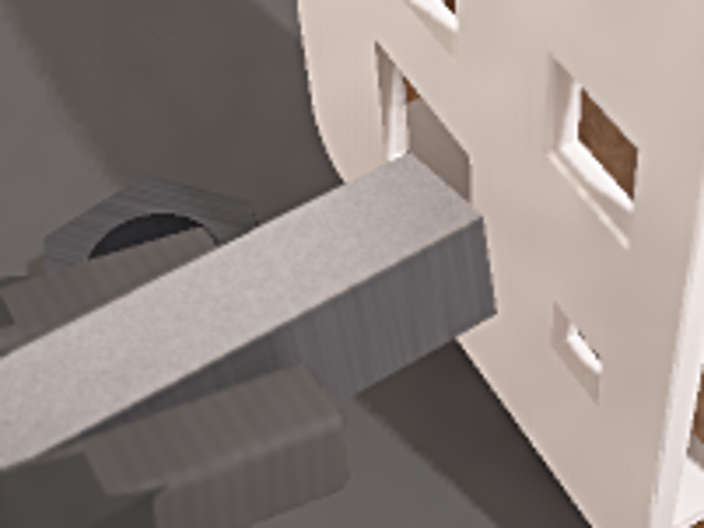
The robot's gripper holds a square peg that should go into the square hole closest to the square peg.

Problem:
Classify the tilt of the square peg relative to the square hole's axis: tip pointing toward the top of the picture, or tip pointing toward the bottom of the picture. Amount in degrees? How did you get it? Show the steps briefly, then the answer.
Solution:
Tip at (453, 232)
30 mm back along its center line: (168, 385)
If it were straight, that would be at (159, 373)
The difference has a component of 14.2 px toward the bottom of the picture
At about 11.4 px/mm, that's 14.2 / 11.4 = 1.2 mm
Its tail end leans asin(1.2 / 30) = 2° that way, so its tip points toward the top of the picture
=> Up, 2°
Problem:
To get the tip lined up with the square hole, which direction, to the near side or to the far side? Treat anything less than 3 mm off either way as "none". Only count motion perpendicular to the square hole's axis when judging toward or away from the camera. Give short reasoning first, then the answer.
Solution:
Tip at (453, 232), square hole at (588, 151)
Gap along the axis ≈ 15.2 mm
Pushed straight in, it lands at (588, 167)
Its miss has a component of 7.0 px to the far side
Scale that way ≈ 4.09 px/mm
Offset = 7.0 / 4.09 = 1.7 mm
=> none
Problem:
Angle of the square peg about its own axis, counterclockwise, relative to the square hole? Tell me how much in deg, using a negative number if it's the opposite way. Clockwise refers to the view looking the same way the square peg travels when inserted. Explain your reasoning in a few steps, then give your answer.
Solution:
Across its tip, its midline runs from (445, 182) to (460, 279)
Matched to the square hole, that would run from (452, 190) to (453, 272)
So it's rolled about 11° counterclockwise
=> 11
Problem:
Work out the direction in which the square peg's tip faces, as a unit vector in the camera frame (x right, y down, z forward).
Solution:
[0.83, -0.44, 0.34]
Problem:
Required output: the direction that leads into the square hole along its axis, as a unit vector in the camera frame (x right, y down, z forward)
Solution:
[0.86, -0.41, 0.29]
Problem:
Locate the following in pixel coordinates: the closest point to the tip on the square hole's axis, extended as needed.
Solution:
(451, 217)
